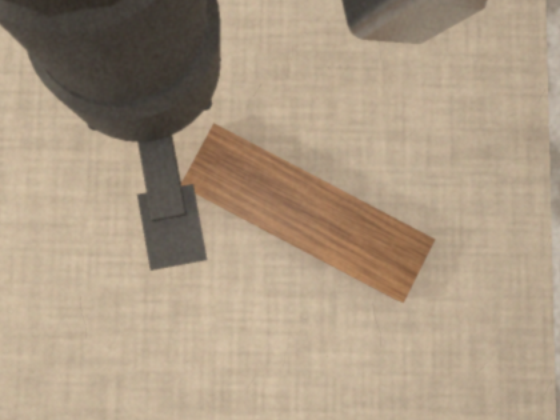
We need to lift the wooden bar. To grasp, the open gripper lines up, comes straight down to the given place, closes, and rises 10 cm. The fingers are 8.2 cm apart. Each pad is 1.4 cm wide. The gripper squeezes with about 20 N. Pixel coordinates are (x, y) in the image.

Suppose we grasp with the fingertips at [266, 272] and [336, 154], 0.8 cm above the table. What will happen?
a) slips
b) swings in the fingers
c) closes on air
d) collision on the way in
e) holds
e
